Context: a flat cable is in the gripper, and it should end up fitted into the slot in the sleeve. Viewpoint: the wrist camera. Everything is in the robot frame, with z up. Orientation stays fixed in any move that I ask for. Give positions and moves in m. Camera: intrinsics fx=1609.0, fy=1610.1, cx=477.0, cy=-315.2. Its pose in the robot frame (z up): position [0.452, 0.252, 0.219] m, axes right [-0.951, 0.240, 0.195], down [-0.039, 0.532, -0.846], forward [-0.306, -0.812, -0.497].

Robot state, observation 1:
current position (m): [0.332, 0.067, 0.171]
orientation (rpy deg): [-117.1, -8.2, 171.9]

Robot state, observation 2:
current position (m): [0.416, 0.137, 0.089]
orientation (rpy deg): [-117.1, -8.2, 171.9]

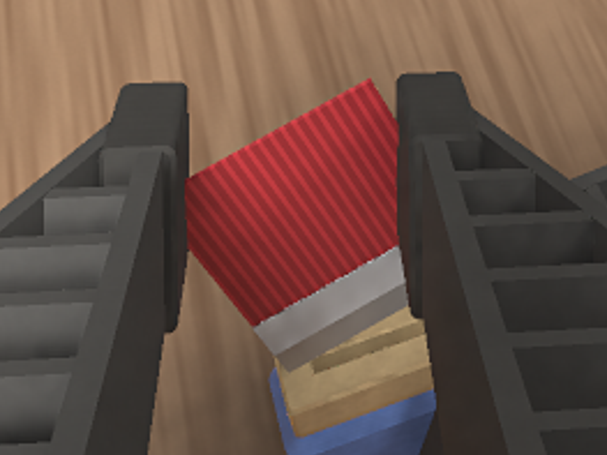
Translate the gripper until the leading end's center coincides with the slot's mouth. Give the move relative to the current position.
[-0.005, -0.001, -0.004]

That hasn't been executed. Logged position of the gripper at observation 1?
[0.332, 0.067, 0.171]
